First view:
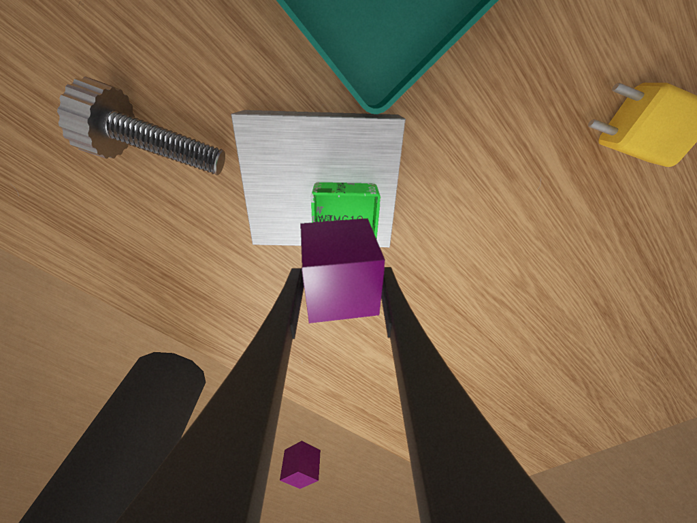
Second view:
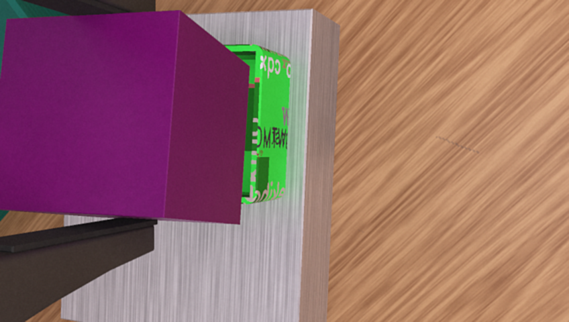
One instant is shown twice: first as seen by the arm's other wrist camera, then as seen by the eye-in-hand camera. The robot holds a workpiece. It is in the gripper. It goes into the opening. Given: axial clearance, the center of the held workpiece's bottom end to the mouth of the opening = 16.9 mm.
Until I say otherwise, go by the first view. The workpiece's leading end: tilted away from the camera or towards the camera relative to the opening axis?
Towards
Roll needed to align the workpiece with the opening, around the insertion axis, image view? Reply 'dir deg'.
cw 2
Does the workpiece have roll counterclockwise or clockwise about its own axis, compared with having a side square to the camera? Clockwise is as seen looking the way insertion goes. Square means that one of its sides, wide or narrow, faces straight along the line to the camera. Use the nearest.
Clockwise
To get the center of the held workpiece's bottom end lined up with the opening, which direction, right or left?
Right
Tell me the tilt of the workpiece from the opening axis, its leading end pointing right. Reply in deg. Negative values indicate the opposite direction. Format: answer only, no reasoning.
-8
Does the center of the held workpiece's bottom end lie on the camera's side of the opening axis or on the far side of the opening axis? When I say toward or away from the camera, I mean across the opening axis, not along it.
Far side
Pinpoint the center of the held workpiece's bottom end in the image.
[335, 248]
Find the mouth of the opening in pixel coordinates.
[345, 224]
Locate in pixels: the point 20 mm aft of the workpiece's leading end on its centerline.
[340, 271]
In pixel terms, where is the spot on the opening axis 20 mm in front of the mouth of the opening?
[345, 241]
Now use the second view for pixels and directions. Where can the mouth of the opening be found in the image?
[189, 122]
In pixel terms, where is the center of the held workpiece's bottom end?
[172, 143]
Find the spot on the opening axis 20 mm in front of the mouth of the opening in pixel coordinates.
[142, 118]
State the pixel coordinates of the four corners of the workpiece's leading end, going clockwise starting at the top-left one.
[111, 69], [250, 66], [240, 224], [98, 217]
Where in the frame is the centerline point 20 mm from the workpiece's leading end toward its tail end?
[126, 127]
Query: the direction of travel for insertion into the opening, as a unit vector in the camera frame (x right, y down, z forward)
[0.38, -0.01, 0.92]
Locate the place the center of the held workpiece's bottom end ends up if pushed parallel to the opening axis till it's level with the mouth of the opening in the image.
[209, 144]
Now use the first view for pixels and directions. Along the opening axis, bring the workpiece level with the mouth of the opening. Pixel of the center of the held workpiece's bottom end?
[335, 234]
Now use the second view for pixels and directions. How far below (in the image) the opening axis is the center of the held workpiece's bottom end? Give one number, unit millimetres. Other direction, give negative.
5
